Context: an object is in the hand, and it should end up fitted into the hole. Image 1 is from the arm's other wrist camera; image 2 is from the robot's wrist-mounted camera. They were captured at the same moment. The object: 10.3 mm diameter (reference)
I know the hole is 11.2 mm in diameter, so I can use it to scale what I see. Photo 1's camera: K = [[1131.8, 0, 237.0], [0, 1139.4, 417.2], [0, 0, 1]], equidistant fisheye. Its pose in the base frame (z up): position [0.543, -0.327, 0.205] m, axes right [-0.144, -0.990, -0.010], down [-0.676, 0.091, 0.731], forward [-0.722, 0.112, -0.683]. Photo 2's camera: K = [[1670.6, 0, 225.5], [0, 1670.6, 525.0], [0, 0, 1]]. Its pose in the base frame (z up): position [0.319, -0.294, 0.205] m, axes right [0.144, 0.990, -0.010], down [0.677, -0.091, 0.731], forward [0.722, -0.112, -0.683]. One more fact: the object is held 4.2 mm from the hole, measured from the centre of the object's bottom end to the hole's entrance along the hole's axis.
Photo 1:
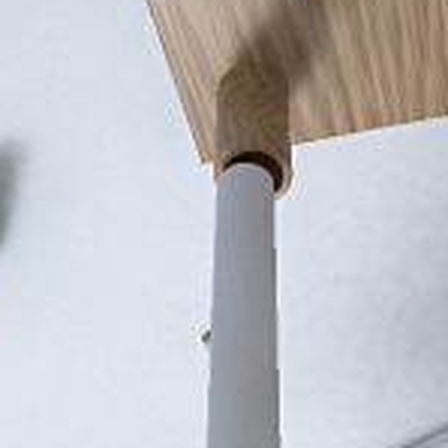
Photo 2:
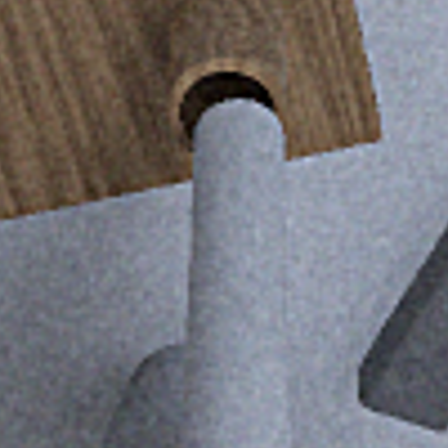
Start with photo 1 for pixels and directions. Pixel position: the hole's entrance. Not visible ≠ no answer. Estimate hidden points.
(253, 176)
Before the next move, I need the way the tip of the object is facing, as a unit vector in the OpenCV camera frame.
[0.01, -0.73, 0.68]
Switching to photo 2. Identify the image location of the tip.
(239, 138)
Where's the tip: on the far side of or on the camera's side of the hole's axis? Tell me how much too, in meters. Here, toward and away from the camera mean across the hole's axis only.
far side, 0.001 m
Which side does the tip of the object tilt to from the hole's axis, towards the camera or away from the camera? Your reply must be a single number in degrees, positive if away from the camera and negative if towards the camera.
0
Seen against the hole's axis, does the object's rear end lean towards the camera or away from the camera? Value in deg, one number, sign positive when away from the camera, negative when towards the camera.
0
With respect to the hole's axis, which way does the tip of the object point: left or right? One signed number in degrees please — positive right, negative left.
0
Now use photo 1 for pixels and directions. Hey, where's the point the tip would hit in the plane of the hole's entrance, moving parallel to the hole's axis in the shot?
(245, 174)
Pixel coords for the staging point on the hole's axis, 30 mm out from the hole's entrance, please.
(253, 284)
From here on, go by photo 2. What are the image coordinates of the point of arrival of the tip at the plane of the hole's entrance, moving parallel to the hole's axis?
(239, 117)
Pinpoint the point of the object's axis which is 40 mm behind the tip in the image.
(236, 370)
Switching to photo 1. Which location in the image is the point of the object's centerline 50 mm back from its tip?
(243, 391)
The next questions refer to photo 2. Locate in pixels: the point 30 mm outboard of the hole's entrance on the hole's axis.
(224, 275)
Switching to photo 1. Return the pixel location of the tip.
(245, 187)
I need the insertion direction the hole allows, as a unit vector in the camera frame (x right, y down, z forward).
[0.01, -0.73, 0.68]
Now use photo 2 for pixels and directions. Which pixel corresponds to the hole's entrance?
(227, 113)
